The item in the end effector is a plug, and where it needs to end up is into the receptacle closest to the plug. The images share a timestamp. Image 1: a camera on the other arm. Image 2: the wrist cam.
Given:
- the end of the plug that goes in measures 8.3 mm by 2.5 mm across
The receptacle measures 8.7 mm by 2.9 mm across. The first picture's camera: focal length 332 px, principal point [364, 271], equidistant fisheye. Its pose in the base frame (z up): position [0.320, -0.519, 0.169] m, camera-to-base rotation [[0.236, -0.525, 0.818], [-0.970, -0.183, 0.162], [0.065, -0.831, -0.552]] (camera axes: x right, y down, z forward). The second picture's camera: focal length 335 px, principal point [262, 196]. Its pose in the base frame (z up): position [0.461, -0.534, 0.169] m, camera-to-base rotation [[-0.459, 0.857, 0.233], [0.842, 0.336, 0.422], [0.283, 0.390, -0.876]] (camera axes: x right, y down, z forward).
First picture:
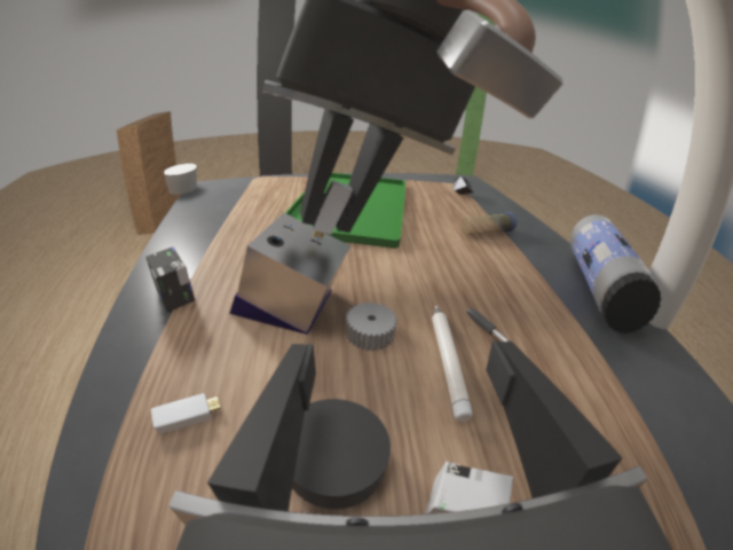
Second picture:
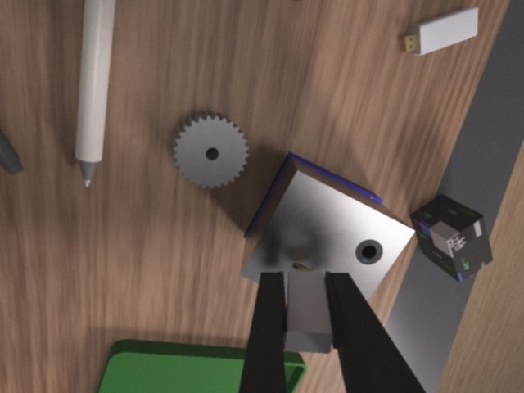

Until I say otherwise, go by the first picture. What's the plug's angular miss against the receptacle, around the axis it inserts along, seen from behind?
28 degrees counterclockwise
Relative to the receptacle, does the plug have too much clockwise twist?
No.
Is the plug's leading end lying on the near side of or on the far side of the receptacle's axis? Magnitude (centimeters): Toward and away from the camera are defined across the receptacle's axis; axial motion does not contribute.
0.21 cm to the near side
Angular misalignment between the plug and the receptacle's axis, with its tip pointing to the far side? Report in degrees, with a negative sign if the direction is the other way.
-6
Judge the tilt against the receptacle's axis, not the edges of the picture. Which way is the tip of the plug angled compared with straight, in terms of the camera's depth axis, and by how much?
Toward the camera, 6°
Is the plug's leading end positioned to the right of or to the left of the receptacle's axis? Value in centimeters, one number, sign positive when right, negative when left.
-0.05
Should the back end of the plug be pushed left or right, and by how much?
Left, 3°
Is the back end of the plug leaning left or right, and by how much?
Right, 3°
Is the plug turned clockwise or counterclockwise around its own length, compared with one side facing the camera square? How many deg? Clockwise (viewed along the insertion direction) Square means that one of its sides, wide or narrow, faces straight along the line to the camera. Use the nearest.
Can't tell exactly from this view: somewhere between 1° counterclockwise and 43° counterclockwise. A closer look or another angle would help.
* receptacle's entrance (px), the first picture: [316, 242]
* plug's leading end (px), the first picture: [317, 237]
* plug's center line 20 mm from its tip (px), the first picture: [328, 213]
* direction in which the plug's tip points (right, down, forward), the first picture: [-0.44, 0.76, 0.48]
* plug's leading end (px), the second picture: [305, 270]
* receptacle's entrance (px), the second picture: [301, 268]
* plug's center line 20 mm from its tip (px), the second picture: [306, 298]
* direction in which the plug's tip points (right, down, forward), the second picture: [0.09, -0.33, 0.94]
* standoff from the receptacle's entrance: 0.59 cm
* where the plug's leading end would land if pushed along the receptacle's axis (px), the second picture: [303, 264]
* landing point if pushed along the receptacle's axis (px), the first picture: [314, 243]
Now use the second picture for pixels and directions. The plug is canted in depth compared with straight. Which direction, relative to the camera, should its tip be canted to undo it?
Away from the camera
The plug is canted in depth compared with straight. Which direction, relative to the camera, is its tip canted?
Toward the camera
